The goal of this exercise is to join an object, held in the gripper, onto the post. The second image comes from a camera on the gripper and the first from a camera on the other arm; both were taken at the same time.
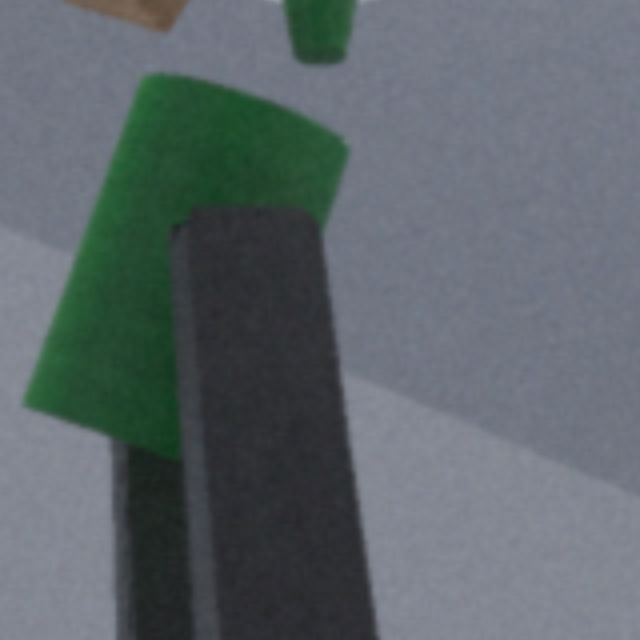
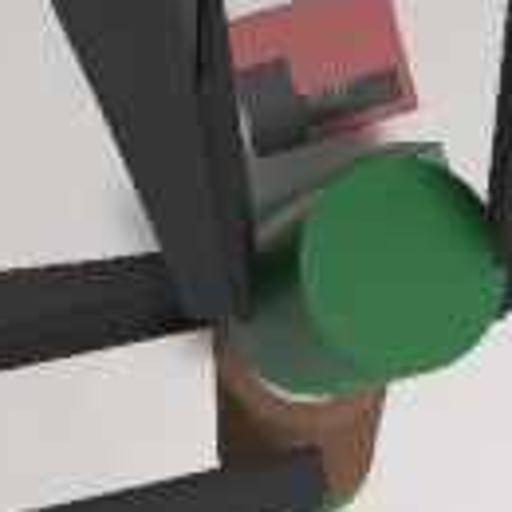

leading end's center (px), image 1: (246, 113)
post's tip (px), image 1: (319, 56)
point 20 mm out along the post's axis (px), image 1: (319, 280)
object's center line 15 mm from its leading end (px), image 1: (187, 283)
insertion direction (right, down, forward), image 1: [0.00, -0.91, 0.42]
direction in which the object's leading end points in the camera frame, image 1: [0.32, -0.91, 0.25]
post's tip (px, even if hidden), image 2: (311, 270)
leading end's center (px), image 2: (314, 304)
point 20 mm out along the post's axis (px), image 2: (318, 184)
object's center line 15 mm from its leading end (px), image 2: (358, 286)
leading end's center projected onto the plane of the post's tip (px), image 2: (312, 326)
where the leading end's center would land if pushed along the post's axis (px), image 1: (247, 48)

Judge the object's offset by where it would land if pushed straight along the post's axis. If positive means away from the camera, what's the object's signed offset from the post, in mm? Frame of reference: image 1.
-1.5 mm

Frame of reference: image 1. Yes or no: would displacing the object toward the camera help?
No

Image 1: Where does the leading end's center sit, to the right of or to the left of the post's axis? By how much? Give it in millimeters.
6.2 mm left

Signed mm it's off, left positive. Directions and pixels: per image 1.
6.2 mm

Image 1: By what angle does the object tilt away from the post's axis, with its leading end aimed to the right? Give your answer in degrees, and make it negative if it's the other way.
18

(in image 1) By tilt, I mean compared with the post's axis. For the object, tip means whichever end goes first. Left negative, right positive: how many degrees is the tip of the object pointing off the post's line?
18°

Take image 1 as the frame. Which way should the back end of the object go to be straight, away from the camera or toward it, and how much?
Toward the camera, 10 degrees.

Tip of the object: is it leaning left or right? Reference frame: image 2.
Left.

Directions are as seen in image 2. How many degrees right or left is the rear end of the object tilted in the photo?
15° right.

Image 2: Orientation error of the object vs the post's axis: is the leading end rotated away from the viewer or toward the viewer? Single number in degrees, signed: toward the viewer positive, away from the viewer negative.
-14

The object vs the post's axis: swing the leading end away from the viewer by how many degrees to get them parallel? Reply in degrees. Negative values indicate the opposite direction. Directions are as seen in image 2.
-14
